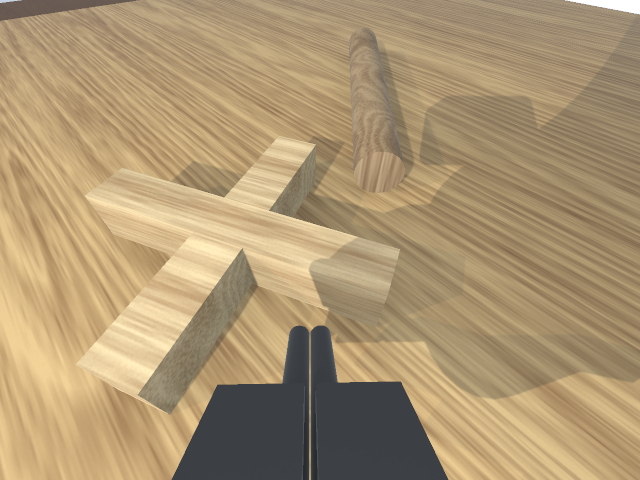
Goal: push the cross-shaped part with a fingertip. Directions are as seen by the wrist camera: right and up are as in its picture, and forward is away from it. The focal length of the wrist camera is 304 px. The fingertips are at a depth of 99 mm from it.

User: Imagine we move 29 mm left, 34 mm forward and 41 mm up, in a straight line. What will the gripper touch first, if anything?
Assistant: The cross-shaped part

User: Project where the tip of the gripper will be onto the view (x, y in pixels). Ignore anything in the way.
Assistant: (245, 229)

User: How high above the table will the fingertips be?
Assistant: 20 mm

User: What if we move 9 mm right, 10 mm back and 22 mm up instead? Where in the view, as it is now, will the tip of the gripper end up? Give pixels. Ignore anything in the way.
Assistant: (338, 289)

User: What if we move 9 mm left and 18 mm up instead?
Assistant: (282, 296)

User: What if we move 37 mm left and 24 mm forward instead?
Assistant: (220, 329)
